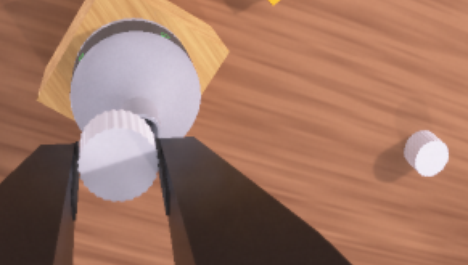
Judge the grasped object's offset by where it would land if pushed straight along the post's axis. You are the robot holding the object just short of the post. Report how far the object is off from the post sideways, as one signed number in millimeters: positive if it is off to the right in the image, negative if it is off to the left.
-6.1 mm

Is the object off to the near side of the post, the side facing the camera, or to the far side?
near
